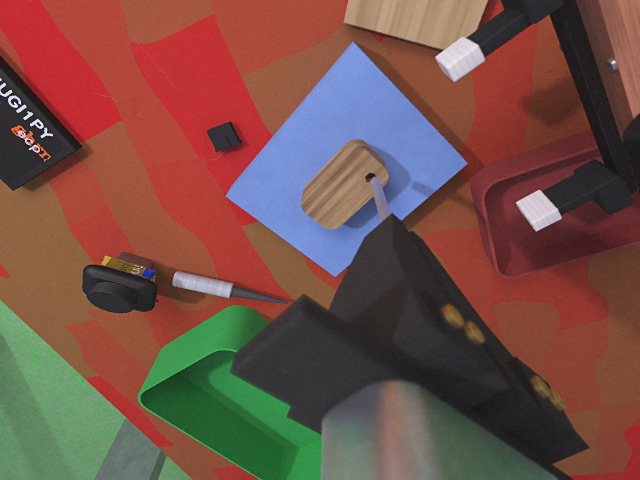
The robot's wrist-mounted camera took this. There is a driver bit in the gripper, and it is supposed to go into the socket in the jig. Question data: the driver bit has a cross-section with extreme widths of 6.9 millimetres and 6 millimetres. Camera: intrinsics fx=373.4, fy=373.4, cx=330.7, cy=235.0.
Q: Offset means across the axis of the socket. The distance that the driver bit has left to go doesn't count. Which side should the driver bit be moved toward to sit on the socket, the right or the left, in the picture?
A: left
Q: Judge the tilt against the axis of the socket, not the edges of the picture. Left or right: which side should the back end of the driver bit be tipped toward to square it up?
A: Left
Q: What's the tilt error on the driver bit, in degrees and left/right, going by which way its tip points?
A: 1.9° left
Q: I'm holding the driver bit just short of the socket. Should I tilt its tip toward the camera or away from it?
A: Away from the camera.
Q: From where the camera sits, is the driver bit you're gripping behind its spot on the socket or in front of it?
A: In front
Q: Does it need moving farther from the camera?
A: Yes.
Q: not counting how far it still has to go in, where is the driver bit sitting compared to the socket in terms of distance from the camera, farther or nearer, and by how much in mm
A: nearer, 3.1 mm
